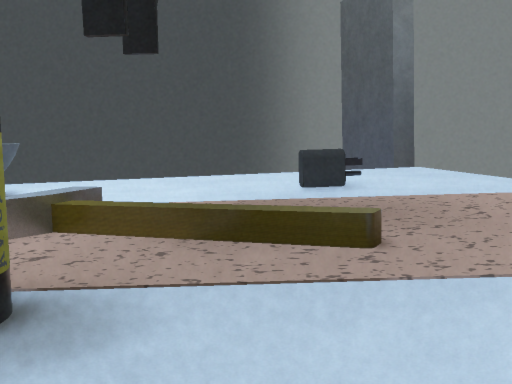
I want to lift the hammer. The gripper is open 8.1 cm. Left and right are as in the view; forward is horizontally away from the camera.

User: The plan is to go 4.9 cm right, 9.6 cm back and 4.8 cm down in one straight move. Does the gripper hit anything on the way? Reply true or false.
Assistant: false
